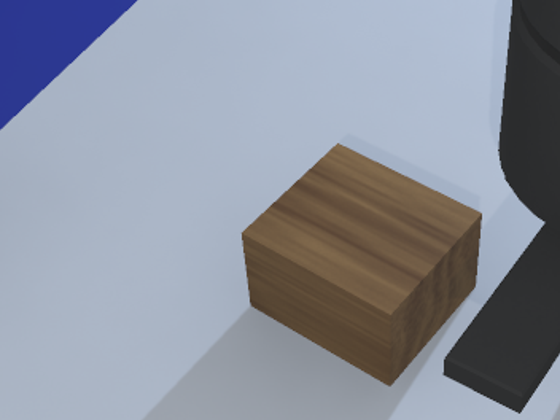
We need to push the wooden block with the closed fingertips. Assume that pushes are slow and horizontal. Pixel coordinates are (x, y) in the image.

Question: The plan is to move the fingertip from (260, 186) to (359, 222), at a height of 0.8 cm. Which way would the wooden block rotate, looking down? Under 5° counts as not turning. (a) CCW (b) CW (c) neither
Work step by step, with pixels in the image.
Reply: In the image, it goes mostly right.
The center of mass is at (363, 260). Projected to the push's height, it's at (363, 276).
The push's line passes above the center of mass.
Pushing right, above the center of mass, turns it clockwise.
Answer: b
